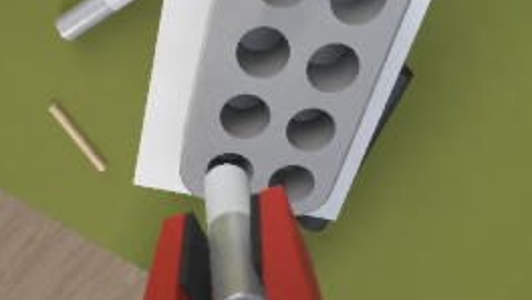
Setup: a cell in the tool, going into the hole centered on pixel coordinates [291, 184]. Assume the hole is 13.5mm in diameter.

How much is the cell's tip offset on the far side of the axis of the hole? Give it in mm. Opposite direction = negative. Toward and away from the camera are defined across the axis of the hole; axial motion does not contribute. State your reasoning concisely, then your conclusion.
Leading end at [226, 182], hole at [291, 184]
Gap along the axis ≈ 26.6 mm
Pushed straight in, it lands at [225, 125]
Its miss has a component of 64.8 px toward the camera
Scale that way ≈ 3.04 px/mm
Offset = 64.8 / 3.04 = 21.3 mm
Final answer: -21.3
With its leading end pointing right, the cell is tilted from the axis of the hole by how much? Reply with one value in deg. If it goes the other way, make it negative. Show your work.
Leading end at [226, 182]
30 mm back along its center line: [237, 265]
If it were straight, that would be at [227, 271]
The difference has a component of 10.7 px right
At about 5.14 px/mm, that's 10.7 / 5.14 = 2.1 mm
Its tail end leans asin(2.1 / 30) = 4° that way, so its leading end points left
Final answer: -4
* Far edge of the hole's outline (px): [292, 203]
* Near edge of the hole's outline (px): [290, 165]
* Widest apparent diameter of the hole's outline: 47 px
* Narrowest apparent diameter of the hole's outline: 38 px
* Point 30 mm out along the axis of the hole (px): [302, 253]
